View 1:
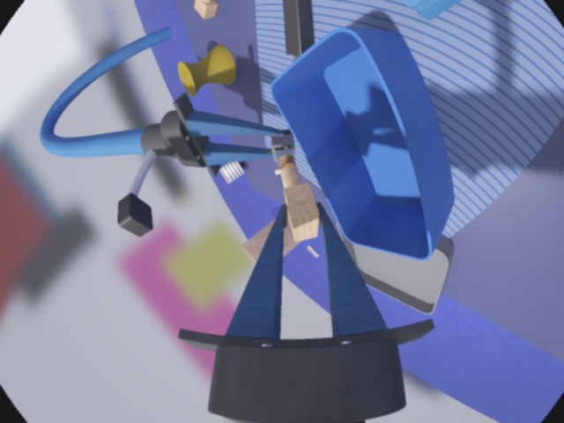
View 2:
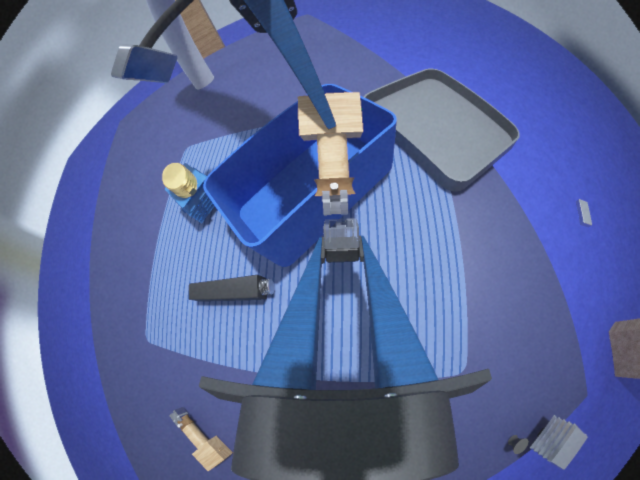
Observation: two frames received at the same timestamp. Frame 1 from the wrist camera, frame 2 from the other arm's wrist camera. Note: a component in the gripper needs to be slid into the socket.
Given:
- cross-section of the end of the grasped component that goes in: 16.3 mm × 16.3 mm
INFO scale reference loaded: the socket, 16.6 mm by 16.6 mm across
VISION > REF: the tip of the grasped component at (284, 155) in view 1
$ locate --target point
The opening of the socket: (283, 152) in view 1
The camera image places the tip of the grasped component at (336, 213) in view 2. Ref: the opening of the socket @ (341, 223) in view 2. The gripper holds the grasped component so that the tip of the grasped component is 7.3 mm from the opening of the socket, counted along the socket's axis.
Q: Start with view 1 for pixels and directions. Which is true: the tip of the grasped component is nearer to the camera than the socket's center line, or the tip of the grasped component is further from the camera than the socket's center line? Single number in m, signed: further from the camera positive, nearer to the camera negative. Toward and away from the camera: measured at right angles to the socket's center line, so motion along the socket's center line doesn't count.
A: -0.0031
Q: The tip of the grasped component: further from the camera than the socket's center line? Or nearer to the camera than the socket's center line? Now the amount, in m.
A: nearer, 0.0031 m
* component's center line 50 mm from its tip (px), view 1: (296, 195)
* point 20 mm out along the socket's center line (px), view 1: (285, 167)
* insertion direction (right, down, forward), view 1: [-0.06, -0.86, 0.50]
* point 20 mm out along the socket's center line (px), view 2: (339, 195)
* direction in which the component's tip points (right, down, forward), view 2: [0.06, 0.97, 0.22]
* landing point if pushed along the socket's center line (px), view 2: (336, 223)
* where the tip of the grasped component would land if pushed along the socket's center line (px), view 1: (283, 150)
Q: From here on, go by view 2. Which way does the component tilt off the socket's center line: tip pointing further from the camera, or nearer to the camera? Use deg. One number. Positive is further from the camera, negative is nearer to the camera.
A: -8
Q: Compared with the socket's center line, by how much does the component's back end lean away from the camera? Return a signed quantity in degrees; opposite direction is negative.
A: 8
